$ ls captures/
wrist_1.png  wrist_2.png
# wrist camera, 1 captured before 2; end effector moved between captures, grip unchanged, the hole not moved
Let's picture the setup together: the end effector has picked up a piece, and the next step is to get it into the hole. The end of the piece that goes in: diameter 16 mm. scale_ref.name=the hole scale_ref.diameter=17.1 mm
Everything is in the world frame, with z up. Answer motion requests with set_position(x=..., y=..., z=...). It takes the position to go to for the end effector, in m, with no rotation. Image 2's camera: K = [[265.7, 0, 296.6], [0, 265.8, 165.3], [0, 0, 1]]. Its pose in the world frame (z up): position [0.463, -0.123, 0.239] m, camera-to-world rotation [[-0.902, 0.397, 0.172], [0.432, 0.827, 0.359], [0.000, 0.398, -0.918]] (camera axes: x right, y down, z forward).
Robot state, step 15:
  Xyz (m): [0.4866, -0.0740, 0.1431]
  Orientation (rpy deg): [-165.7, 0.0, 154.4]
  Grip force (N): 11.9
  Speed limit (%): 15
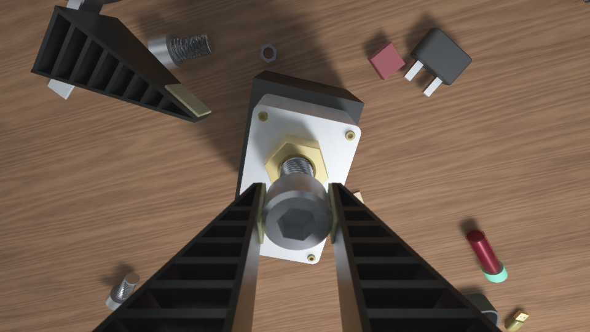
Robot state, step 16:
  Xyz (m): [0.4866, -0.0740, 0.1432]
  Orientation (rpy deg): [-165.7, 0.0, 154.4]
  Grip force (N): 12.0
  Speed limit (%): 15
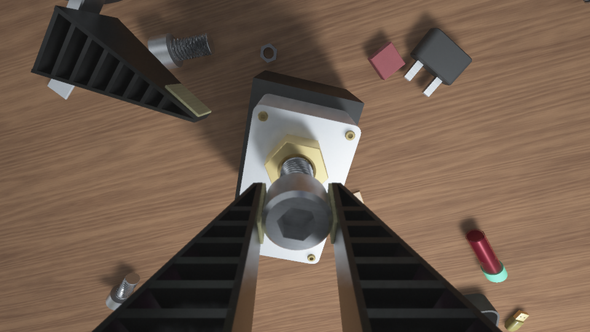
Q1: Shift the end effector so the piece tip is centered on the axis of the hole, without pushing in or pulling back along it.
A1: set_position(x=0.4869, y=-0.0732, z=0.1432)
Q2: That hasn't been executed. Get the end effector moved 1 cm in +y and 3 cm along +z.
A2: set_position(x=0.4866, y=-0.0640, z=0.1732)
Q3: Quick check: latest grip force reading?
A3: 12.0 N
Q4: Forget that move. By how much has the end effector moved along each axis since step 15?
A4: [0.0000, 0.0000, 0.0001]
